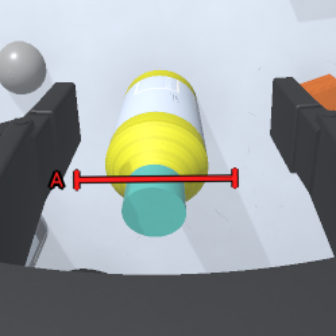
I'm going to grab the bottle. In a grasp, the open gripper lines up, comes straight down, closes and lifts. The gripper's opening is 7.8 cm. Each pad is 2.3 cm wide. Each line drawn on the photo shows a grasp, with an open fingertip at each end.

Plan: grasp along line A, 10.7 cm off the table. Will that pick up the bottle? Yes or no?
Yes
